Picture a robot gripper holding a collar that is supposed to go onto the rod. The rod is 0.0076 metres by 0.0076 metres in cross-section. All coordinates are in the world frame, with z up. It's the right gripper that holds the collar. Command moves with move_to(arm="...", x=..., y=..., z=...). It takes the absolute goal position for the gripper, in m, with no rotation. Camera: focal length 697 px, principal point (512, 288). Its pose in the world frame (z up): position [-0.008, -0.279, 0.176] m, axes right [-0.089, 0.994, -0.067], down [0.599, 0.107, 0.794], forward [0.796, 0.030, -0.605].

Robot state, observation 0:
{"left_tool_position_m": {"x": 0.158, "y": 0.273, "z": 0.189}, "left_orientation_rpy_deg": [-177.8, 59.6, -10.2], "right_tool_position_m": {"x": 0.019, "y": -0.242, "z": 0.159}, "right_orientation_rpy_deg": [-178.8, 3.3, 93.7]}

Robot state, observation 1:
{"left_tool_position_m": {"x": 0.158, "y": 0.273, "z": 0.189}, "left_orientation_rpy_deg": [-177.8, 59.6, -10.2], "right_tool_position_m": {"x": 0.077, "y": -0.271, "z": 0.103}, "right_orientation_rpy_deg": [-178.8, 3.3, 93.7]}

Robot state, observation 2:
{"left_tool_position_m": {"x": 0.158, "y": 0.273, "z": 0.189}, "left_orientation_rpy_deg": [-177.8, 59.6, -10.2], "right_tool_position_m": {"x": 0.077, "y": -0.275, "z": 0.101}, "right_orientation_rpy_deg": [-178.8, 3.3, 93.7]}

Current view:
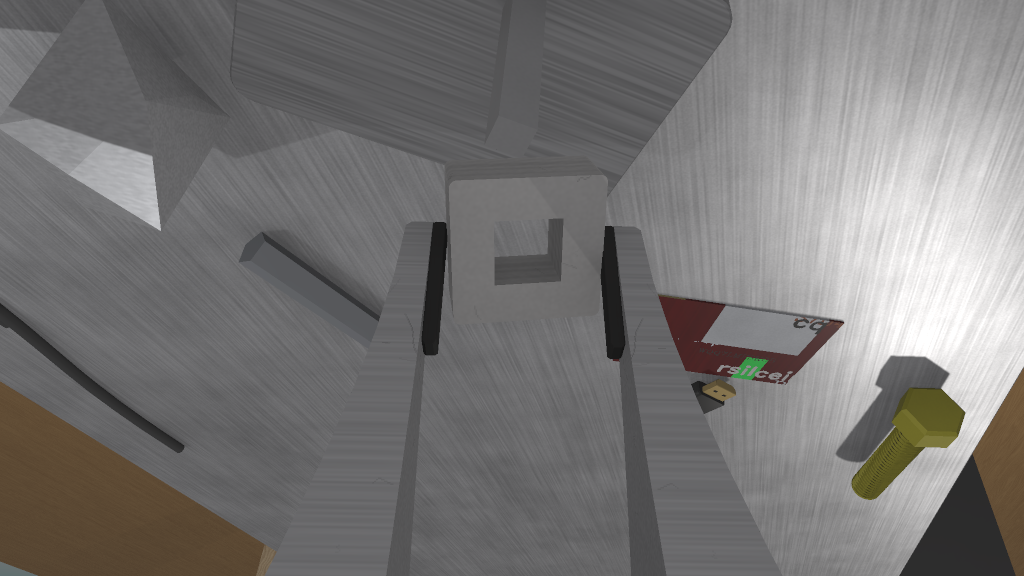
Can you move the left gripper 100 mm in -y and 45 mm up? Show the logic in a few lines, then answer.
Now at {"x": 0.158, "y": 0.273, "z": 0.189}
Move by {"x": 0.000, "y": -0.100, "z": 0.045}
x: 0.158 + 0.000 = 0.158
y: 0.273 - 0.100 = 0.173
z: 0.189 + 0.045 = 0.234
So: move_to(arm="left", x=0.158, y=0.173, z=0.234)

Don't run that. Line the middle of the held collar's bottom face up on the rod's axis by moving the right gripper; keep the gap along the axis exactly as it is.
move_to(arm="right", x=0.077, y=-0.278, z=0.101)
